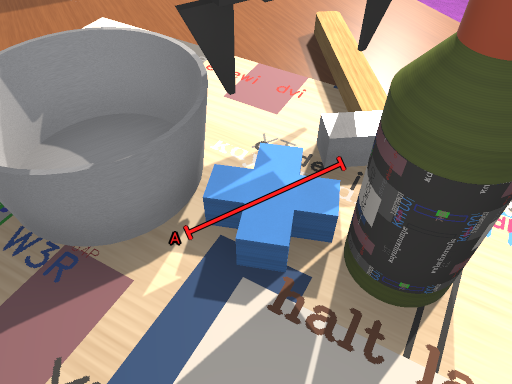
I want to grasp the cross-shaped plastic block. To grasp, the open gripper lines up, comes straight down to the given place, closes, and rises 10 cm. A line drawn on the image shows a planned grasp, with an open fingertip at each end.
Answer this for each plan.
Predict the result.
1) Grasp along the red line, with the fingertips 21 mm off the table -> It's held firmly, and lifts cleanly.
